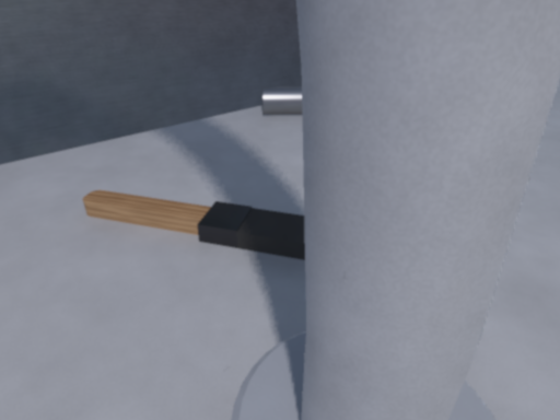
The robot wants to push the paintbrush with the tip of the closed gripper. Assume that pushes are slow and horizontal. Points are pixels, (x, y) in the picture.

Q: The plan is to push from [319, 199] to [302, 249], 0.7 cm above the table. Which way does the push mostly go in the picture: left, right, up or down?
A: down

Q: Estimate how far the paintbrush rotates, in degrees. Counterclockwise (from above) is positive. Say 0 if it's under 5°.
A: -20
